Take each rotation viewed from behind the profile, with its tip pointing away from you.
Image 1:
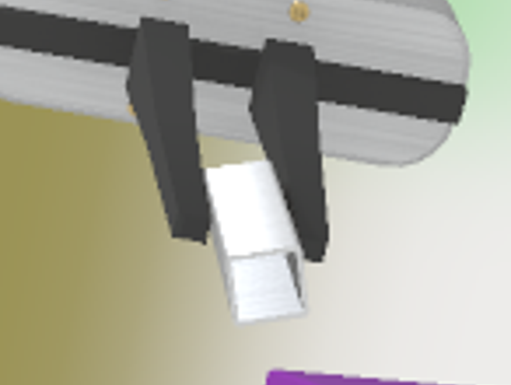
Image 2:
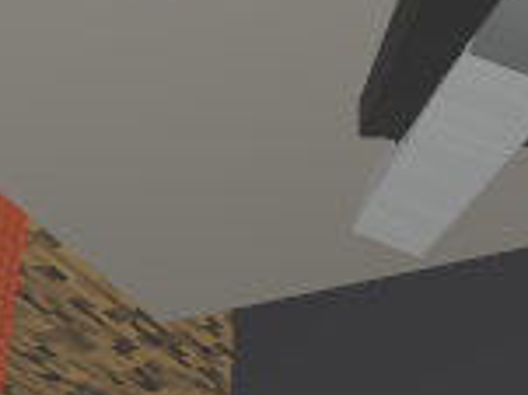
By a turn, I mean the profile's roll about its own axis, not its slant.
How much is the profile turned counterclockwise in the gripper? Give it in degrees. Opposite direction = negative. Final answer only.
-20

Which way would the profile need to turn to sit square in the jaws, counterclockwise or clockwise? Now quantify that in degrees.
20° counterclockwise
